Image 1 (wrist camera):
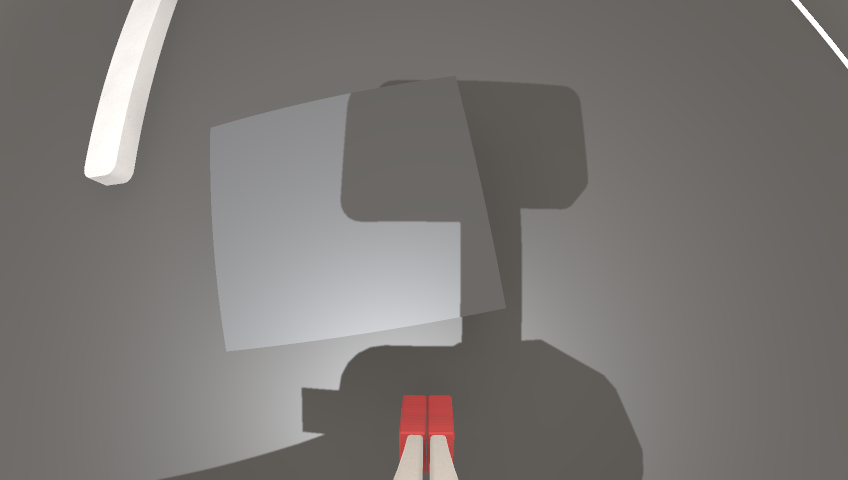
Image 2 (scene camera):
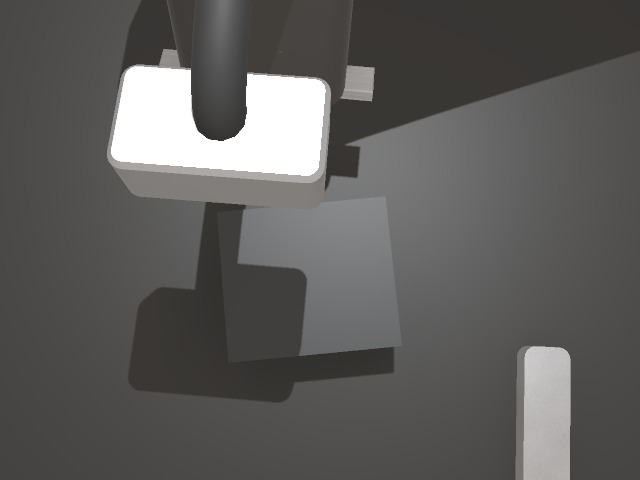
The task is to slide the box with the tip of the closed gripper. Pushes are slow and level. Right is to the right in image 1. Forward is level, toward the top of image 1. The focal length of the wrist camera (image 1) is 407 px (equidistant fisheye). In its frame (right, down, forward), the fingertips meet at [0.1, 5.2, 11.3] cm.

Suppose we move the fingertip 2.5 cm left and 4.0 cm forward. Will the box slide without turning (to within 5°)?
No.

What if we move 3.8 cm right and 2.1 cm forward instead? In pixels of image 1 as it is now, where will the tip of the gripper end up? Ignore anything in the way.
[552, 342]
